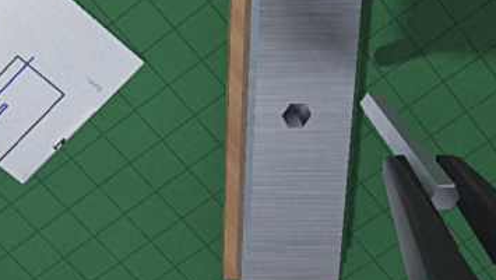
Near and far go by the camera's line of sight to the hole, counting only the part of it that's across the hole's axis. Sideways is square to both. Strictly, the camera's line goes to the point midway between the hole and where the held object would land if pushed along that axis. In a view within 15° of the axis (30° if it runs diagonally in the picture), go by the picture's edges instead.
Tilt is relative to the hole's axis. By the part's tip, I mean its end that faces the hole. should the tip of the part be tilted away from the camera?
yes
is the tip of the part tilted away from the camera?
no
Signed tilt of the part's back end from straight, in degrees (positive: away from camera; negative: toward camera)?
+4°
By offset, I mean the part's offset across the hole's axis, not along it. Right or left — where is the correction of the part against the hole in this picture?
Left
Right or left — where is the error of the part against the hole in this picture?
Right
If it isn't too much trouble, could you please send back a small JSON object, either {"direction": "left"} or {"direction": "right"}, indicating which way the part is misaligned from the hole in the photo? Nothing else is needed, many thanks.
{"direction": "right"}
